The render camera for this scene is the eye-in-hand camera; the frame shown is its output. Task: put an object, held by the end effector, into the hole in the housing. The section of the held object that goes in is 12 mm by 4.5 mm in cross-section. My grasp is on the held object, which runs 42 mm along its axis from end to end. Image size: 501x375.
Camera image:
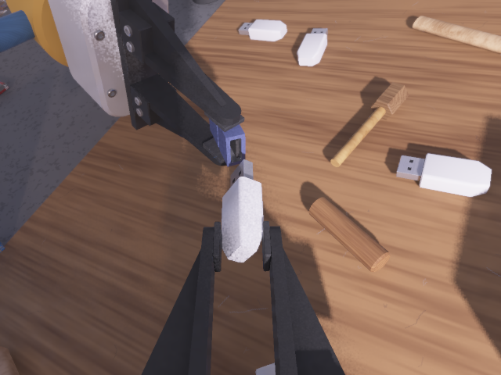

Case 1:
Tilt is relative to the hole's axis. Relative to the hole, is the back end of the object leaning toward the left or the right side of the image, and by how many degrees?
Toward the left side, 19 degrees

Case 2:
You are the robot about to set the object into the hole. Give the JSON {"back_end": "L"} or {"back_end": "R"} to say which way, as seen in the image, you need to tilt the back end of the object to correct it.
{"back_end": "R"}

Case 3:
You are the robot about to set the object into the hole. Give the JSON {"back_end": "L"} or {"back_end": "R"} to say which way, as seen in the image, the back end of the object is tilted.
{"back_end": "L"}

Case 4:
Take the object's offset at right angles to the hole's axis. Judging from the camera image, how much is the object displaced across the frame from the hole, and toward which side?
1.6 mm toward the left

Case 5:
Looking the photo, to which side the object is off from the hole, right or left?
Left

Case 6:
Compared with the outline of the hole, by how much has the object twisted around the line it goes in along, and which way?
Clockwise, 29°.

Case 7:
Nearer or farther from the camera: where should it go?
nearer

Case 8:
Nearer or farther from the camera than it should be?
farther

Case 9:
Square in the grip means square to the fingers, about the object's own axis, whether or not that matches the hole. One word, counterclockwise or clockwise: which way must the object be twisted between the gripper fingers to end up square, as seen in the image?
counterclockwise

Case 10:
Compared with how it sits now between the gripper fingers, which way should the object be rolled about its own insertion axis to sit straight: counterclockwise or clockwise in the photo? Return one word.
counterclockwise
